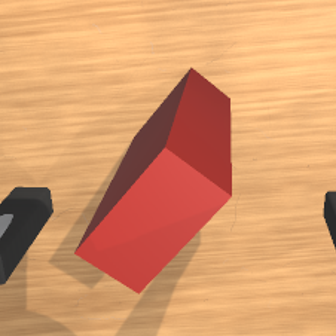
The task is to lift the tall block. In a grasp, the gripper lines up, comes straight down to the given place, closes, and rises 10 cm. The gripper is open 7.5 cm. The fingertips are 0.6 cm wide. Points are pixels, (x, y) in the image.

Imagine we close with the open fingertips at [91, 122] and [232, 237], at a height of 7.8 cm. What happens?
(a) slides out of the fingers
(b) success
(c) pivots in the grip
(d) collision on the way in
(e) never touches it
b
